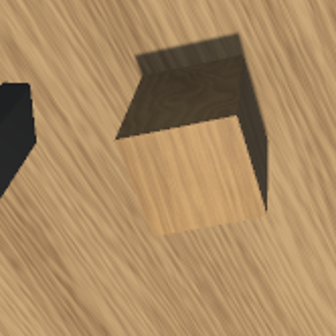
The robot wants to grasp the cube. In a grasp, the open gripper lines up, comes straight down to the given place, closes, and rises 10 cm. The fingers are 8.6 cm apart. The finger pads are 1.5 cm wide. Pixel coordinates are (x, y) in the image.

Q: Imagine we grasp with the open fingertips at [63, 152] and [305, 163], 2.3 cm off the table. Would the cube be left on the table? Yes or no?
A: No
